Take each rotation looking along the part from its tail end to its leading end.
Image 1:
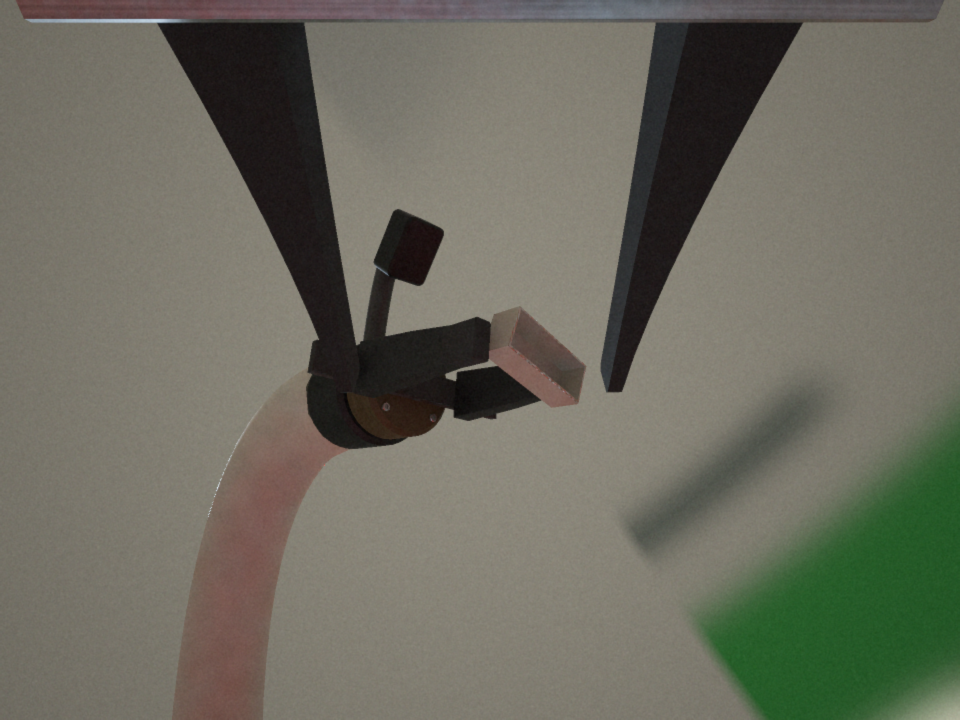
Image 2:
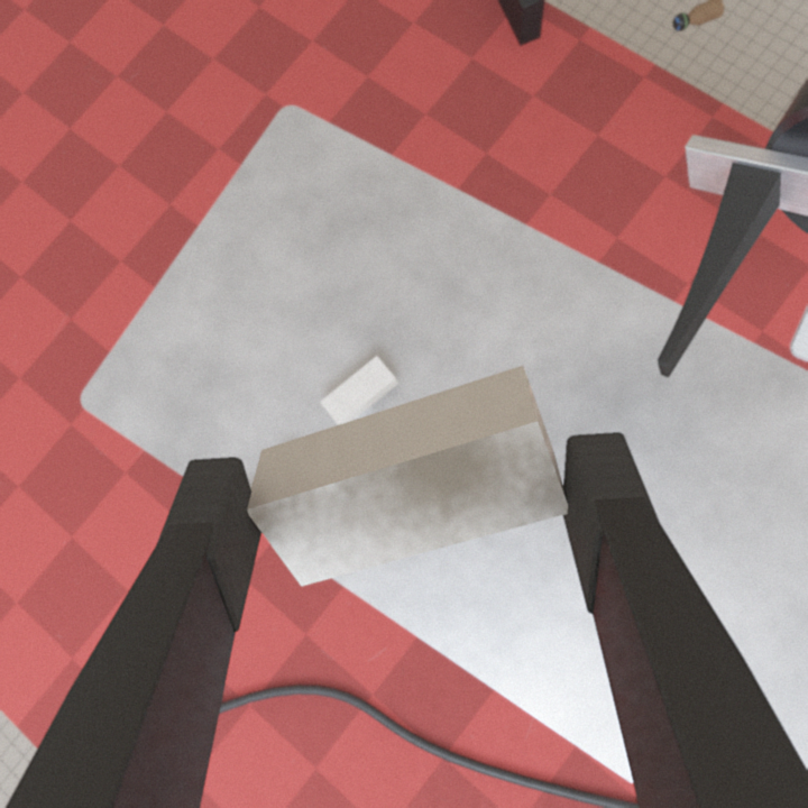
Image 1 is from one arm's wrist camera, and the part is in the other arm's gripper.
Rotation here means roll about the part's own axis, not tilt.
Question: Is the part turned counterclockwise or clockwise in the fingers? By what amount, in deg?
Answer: counterclockwise, 17.0°

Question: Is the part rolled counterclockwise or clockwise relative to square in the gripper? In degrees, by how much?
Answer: counterclockwise, 17.0°
